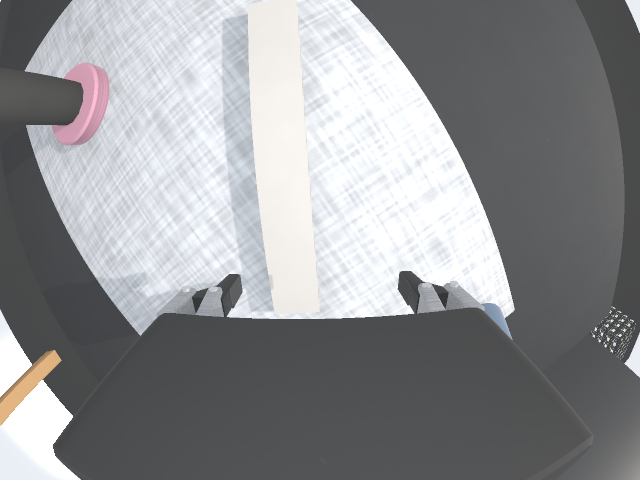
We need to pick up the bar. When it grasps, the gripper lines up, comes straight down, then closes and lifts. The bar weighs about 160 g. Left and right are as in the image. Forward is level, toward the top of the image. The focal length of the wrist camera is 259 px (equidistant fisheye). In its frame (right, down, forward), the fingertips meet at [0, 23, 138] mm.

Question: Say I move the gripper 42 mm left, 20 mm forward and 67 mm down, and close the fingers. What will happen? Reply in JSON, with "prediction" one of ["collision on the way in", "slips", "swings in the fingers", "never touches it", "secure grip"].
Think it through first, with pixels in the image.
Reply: Open fingertips: [213, 222] and [321, 219]
Their height above the table: 11 mm
Way in: clear.
The fingers overlap it by 8 mm from their tips.
Width at the pads: 37 mm
Once gripped, the pads press on it head-on.
Weight: about 160 g
Center of mass: [281, 151], 52 mm horizontally from the middle of where it's gripped
The pads can hold that.
Answer: {"prediction": "secure grip"}

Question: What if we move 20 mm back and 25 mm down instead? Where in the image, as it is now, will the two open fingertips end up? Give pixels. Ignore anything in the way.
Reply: [254, 293] and [384, 291]

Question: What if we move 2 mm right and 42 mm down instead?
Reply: [260, 256] and [383, 254]
